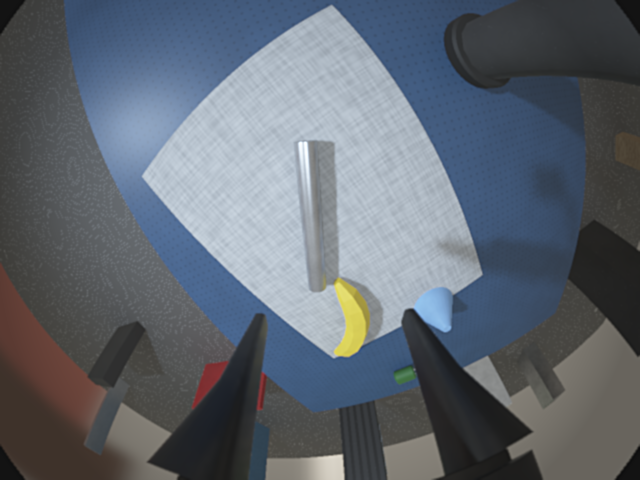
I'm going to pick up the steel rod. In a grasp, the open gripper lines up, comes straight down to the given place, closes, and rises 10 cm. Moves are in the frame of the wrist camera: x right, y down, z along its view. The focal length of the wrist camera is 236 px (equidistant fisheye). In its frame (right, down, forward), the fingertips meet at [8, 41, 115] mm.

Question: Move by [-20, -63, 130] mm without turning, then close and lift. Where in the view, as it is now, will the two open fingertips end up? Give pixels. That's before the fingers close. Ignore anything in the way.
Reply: [274, 219] and [342, 218]

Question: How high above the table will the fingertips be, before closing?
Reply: 6 mm

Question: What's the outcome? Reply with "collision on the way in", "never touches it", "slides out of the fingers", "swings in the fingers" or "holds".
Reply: holds
